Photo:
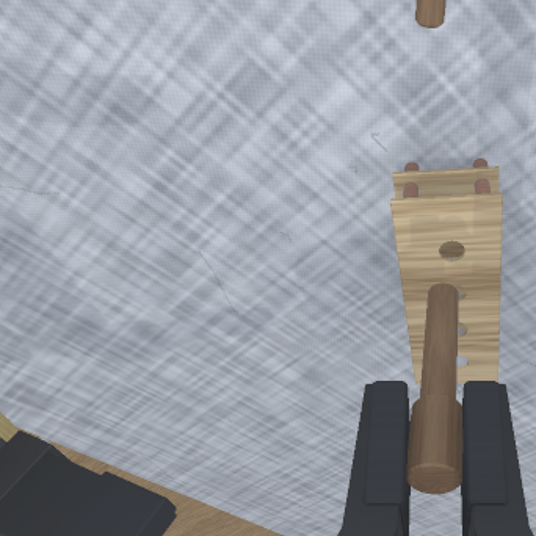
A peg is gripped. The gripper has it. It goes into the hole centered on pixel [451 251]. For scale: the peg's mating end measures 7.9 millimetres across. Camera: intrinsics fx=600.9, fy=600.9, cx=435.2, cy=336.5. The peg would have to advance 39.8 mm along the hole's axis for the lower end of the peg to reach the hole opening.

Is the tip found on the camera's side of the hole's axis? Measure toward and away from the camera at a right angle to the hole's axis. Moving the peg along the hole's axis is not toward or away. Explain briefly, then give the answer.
Tip at (443, 292), hole at (451, 251)
Gap along the axis ≈ 39.8 mm
Pushed straight in, it lands at (442, 201)
Its miss has a component of 49.9 px towards the camera
Scale that way ≈ 2.59 px/mm
Offset = 49.9 / 2.59 = 19.3 mm
So: yes

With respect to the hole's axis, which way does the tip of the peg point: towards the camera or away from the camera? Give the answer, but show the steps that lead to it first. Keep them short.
If it were straight, the peg would be seen about 43° from end-on
It's seen about 41° from end-on
Its rear end leans 43 - 41 = 2° towards the camera, so its tip points away from the camera
So: away

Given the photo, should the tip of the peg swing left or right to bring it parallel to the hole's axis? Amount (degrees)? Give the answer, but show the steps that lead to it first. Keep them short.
Tip at (443, 292)
50 mm back along its center line: (434, 459)
If it were straight, that would be at (445, 464)
The difference has a component of 10.3 px left
At about 5.04 px/mm, that's 10.3 / 5.04 = 2.0 mm
Its rear end leans asin(2.0 / 50) = 2° that way, so its tip points right
So: left, 2°
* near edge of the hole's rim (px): (451, 240)
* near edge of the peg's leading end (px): (443, 283)
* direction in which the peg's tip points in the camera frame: [0.04, -0.71, 0.70]
